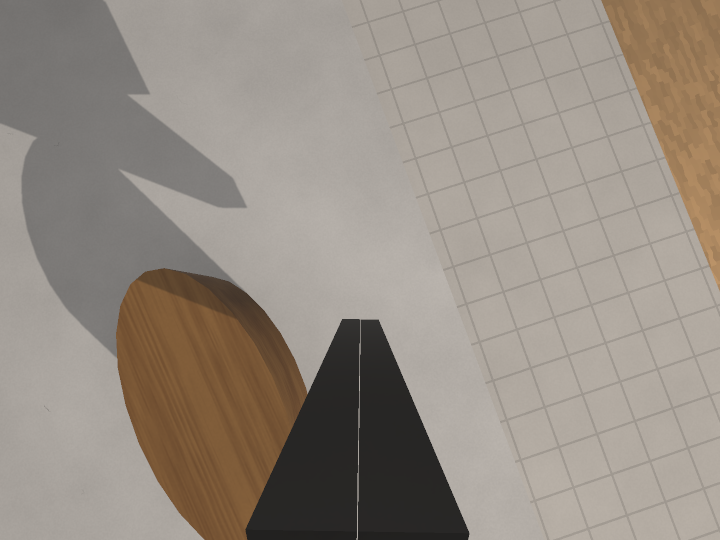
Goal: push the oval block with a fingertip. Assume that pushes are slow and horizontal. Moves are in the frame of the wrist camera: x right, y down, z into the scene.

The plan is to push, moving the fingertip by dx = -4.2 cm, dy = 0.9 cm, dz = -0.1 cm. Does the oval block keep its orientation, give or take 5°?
No

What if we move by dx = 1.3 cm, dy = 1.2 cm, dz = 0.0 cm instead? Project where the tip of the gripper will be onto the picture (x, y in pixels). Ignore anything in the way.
(402, 366)

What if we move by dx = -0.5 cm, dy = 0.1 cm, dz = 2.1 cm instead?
(345, 320)
